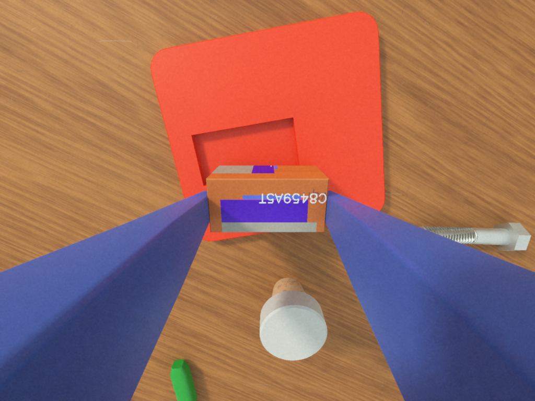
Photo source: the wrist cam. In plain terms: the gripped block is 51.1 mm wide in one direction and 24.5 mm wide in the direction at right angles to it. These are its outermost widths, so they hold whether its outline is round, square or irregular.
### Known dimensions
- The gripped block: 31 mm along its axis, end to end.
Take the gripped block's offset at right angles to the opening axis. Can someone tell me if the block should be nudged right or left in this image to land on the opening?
It should be nudged left.
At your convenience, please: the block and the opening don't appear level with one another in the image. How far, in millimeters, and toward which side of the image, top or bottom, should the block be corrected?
Toward the top, 18.5 mm
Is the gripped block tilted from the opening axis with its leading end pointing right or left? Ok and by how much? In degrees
0 degrees
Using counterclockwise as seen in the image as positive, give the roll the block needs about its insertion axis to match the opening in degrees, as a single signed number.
9
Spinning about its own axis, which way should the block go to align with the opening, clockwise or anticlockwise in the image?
It should go anticlockwise.
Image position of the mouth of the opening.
(246, 152)
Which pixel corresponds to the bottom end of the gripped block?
(267, 187)
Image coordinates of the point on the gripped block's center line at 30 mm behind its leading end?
(267, 205)
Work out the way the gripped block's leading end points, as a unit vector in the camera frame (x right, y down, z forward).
[0.00, -0.32, 0.95]
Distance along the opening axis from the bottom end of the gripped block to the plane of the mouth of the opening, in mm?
Hard to tell from nearly end-on: probably 0 to 13 mm. A side view would settle it.
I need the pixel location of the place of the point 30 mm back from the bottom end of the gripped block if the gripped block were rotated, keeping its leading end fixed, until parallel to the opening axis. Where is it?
(267, 202)
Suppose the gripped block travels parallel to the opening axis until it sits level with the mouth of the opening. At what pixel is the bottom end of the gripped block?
(267, 186)
